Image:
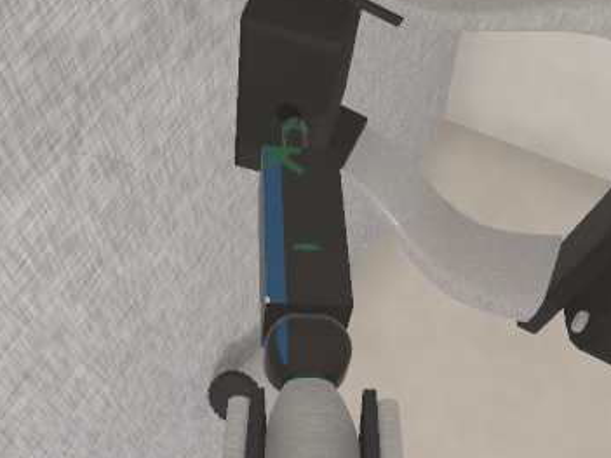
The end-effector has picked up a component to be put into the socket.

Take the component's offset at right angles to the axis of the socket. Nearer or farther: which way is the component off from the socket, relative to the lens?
Nearer
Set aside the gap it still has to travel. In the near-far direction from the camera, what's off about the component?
It's too near the camera.
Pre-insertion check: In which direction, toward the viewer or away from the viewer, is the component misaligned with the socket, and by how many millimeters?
Toward the viewer, 3 mm
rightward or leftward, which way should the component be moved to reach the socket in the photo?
leftward
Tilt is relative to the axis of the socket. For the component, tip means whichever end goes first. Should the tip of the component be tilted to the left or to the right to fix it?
The tip should be tilted to the right.
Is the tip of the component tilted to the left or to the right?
The tip is tilted to the left.
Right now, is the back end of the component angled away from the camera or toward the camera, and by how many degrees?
Toward the camera, 8 degrees
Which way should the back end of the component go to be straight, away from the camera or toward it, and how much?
Away from the camera, 8 degrees.
